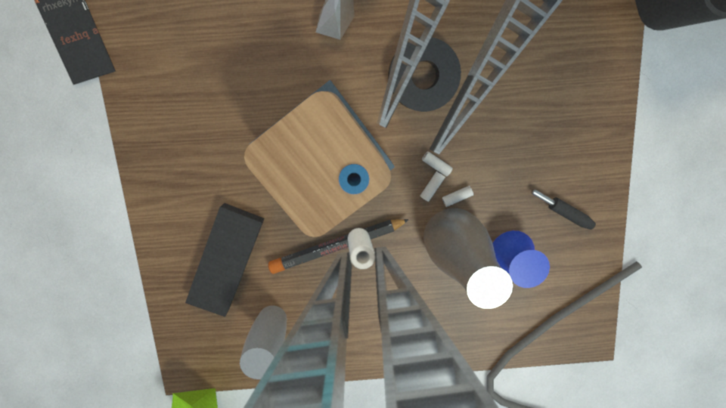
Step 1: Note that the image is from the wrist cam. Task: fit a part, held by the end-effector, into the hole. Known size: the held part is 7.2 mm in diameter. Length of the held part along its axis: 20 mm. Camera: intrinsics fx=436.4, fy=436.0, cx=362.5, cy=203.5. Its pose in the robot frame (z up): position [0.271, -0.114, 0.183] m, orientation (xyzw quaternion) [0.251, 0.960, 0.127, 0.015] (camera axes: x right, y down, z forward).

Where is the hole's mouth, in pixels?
(354, 179)

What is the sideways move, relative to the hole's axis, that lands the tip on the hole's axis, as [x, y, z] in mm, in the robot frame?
[-0.7, -1.8, 0.0]

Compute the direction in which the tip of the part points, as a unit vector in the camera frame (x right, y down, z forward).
[-0.07, -0.18, 0.98]

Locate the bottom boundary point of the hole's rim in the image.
(354, 186)

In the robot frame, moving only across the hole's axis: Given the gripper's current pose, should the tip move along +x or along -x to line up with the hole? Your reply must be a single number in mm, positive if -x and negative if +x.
0.7

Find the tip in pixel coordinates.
(358, 238)

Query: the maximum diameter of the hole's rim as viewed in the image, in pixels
14

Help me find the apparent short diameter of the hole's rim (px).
14

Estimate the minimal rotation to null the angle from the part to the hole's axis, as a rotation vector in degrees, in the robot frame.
[-2, 4, 0]

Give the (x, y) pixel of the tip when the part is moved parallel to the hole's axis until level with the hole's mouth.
(354, 183)

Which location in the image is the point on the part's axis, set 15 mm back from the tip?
(361, 251)

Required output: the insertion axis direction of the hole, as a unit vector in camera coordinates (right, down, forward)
[-0.03, -0.25, 0.97]

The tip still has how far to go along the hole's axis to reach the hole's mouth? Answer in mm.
Unclear from nearly end-on: probably 73 to 97 mm. A side view would settle it.

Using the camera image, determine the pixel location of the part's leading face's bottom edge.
(358, 249)

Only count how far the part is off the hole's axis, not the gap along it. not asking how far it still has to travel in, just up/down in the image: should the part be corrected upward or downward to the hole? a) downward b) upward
b

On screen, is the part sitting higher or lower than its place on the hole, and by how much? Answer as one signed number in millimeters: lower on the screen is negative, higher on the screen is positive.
-2.0 mm

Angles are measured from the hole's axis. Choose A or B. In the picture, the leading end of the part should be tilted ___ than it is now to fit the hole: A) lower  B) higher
B

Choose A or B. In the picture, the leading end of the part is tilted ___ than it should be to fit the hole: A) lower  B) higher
A

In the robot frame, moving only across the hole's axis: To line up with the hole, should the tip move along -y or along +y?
-y
